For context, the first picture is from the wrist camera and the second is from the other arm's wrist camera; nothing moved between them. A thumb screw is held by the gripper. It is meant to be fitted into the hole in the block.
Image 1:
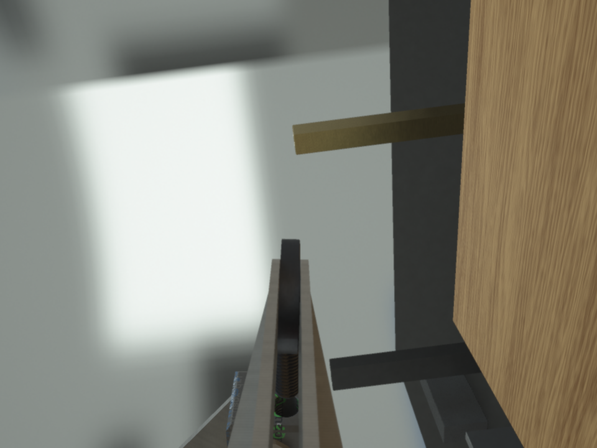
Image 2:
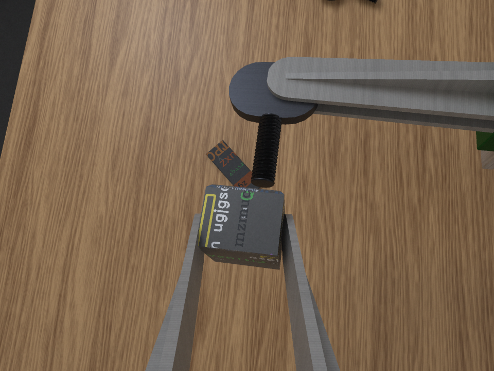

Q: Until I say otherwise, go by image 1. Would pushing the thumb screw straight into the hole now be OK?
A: Yes. It's lined up and straight, so slide it straight in.
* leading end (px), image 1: (286, 388)
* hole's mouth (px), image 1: (286, 405)
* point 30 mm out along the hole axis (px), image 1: (287, 346)
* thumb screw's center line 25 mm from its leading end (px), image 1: (288, 337)
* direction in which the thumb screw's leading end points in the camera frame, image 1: [-0.03, 0.87, 0.49]
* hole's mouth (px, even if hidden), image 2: (259, 205)
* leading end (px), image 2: (262, 183)
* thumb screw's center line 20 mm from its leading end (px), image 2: (268, 139)
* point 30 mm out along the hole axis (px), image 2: (268, 137)
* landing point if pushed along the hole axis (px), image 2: (259, 205)
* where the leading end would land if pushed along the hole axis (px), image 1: (286, 405)
